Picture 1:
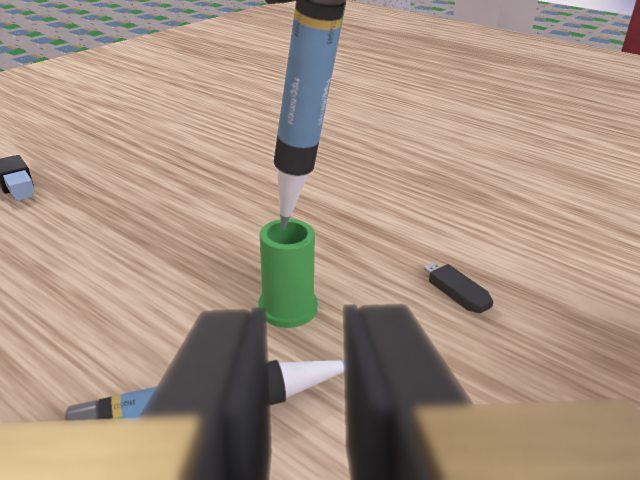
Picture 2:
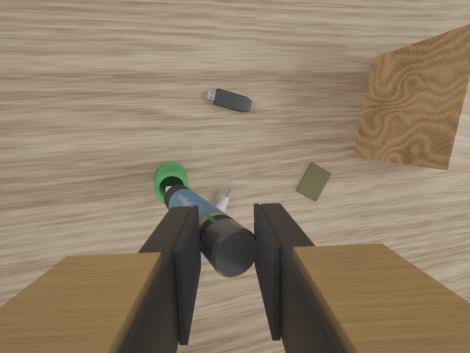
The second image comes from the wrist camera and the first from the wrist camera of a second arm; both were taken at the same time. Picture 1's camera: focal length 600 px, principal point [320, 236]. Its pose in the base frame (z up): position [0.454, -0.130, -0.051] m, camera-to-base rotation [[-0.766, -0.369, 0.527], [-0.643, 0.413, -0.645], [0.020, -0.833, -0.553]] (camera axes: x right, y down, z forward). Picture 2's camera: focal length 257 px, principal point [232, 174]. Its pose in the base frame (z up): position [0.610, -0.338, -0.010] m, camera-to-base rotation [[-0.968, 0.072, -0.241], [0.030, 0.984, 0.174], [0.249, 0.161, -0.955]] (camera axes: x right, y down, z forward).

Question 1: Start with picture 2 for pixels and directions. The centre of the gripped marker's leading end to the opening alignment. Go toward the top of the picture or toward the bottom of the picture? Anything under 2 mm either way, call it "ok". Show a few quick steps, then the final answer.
Leading end at [166, 187], opening at [172, 188]
Gap along the axis ≈ 0.3 mm
Pushed straight in, it lands at [166, 187]
Its miss has a component of 1.3 px toward the top of the picture
Scale that way ≈ 1.34 px/mm
Offset = 1.3 / 1.34 = 1.0 mm
Final answer: ok
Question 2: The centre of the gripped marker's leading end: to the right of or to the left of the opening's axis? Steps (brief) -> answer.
Leading end at [166, 187], opening at [172, 188]
Gap along the axis ≈ 0.3 mm
Pushed straight in, it lands at [166, 187]
Its miss has a component of 5.1 px to the left
Scale that way ≈ 1.41 px/mm
Offset = 5.1 / 1.41 = 3.6 mm
Final answer: left
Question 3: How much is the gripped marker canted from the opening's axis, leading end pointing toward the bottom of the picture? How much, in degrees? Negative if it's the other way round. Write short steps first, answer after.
Leading end at [166, 187]
50 mm back along its center line: [184, 204]
If it were straight, that would be at [167, 206]
The difference has a component of 0.9 px toward the top of the picture
At about 1.76 px/mm, that's 0.9 / 1.76 = 0.5 mm
Its back end leans asin(0.5 / 50) = 1° that way, so its leading end points toward the bottom of the picture
Final answer: 1
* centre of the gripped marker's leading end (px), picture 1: [283, 228]
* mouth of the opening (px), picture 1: [287, 232]
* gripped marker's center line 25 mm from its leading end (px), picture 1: [290, 184]
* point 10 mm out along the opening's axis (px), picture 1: [287, 213]
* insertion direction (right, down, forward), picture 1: [-0.02, 0.83, 0.55]
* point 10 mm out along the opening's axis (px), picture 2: [172, 191]
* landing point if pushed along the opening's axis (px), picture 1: [283, 228]
